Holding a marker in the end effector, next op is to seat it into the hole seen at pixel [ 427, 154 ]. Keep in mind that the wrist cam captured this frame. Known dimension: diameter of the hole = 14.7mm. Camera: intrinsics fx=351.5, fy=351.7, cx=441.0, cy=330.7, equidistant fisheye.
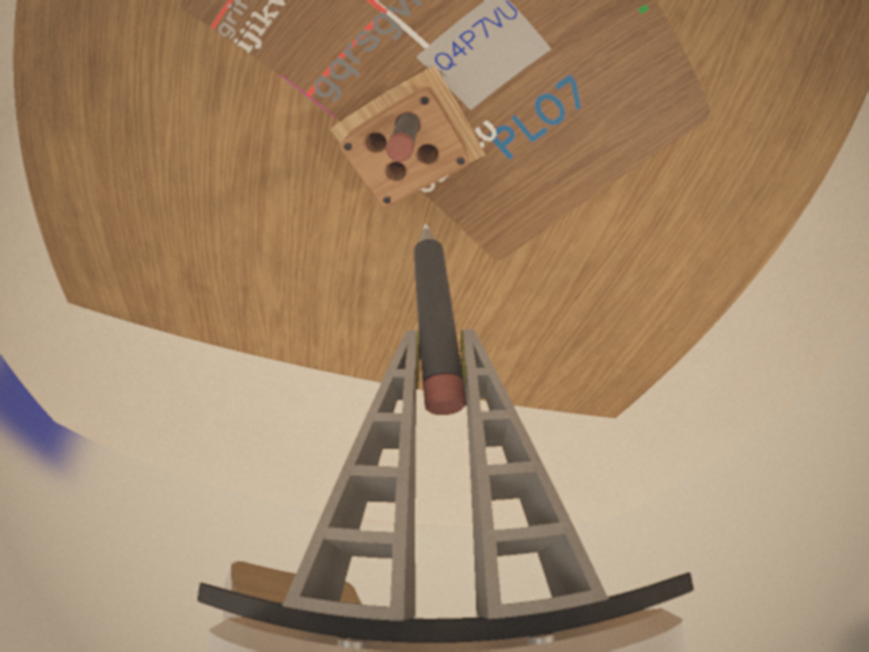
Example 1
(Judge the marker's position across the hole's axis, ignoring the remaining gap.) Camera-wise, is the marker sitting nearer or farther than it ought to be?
farther

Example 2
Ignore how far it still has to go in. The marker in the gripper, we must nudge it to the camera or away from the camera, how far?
To the camera, 12.3 mm.

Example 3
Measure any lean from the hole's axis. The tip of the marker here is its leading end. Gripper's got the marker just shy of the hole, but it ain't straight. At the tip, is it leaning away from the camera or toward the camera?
Toward

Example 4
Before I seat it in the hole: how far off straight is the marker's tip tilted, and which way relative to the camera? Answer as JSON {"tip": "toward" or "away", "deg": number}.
{"tip": "toward", "deg": 7}

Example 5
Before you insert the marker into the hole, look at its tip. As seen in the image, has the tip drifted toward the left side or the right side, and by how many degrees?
The left side, 5 degrees

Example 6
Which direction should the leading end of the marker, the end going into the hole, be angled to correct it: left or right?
right
